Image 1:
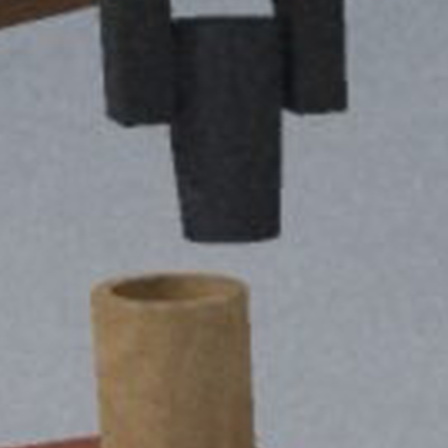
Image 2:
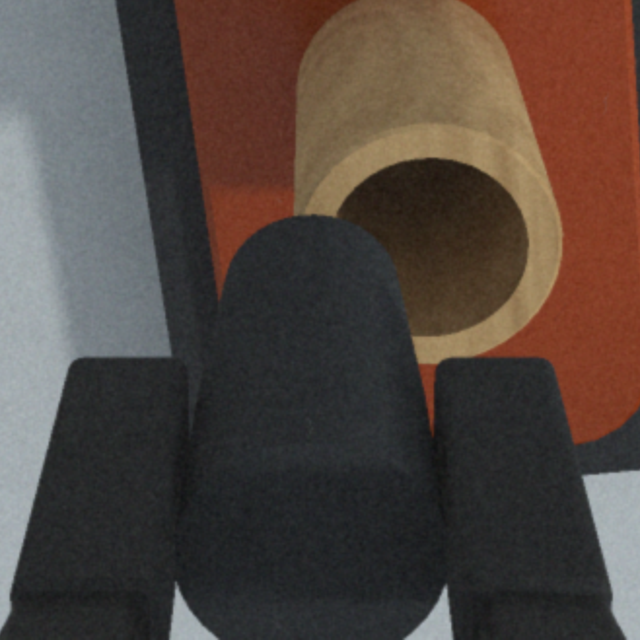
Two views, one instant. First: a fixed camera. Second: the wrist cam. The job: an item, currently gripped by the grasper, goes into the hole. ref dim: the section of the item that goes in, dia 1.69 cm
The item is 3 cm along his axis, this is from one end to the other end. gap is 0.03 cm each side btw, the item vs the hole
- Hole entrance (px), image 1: (169, 288)
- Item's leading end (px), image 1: (232, 236)
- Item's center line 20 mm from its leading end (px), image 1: (224, 96)
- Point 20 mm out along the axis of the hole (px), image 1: (161, 149)
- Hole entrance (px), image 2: (428, 249)
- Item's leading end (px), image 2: (311, 291)
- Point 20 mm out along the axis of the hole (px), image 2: (447, 384)
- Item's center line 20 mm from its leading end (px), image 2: (311, 451)
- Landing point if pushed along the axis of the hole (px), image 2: (311, 249)
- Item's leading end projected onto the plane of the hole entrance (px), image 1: (234, 282)

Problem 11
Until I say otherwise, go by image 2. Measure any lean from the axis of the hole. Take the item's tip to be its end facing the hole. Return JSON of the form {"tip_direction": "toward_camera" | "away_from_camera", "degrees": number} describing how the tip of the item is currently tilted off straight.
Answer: {"tip_direction": "toward_camera", "degrees": 2.0}

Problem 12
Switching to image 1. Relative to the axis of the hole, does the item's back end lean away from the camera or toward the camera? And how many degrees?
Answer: 1.9 degrees away

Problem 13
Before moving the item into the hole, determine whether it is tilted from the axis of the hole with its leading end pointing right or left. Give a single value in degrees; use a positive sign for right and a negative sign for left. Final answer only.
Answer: +0.5

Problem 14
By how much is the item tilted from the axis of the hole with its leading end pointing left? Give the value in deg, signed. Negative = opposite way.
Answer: -0.5
